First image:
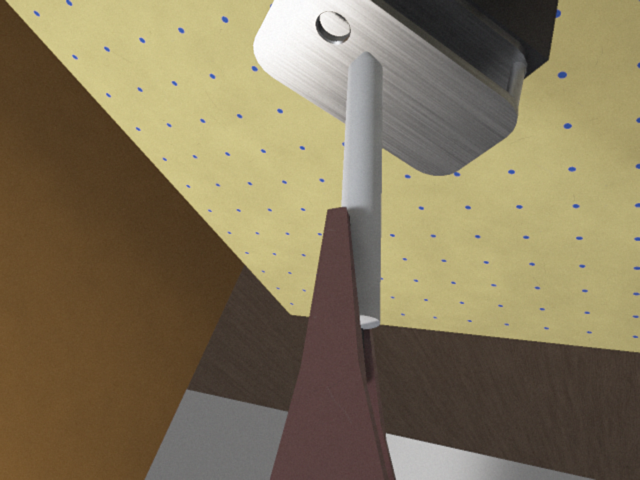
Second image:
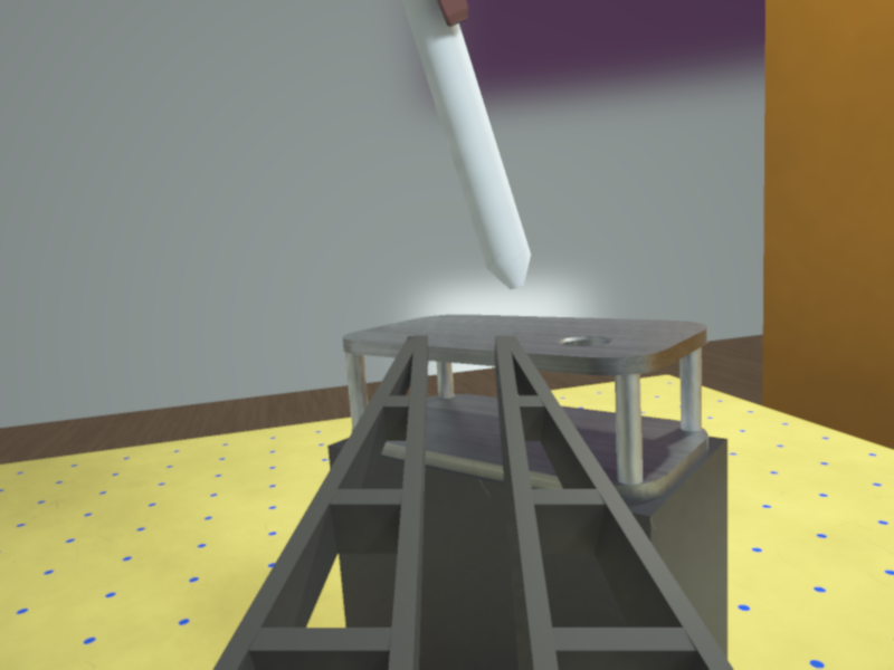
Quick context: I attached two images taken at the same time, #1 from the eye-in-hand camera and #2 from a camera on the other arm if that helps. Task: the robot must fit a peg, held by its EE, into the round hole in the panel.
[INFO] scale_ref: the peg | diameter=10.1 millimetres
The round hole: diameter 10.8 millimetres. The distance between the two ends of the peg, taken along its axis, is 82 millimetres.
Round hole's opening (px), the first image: (332, 28)
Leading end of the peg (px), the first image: (366, 55)
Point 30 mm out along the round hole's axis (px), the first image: (301, 91)
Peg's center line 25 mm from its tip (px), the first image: (364, 122)
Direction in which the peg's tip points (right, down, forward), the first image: [0.06, -0.89, 0.45]
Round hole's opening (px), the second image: (585, 341)
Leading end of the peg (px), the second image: (516, 287)
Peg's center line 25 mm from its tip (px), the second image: (482, 178)
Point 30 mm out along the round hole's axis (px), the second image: (580, 204)
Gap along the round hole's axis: 13.0 mm
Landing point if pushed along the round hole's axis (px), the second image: (519, 346)
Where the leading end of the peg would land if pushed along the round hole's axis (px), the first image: (377, 28)

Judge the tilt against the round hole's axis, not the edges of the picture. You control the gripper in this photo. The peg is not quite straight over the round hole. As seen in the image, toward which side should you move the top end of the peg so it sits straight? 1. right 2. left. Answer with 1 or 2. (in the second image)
1

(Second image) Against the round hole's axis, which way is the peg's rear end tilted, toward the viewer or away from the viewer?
Away

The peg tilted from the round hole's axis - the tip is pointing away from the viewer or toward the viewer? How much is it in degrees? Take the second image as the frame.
5 degrees toward

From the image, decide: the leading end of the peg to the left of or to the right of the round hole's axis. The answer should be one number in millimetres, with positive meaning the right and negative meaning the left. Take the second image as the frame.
-14.5

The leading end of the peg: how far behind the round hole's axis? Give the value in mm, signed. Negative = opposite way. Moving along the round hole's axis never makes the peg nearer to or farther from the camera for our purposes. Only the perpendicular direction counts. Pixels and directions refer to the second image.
-2.8

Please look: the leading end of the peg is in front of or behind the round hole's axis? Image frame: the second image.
In front
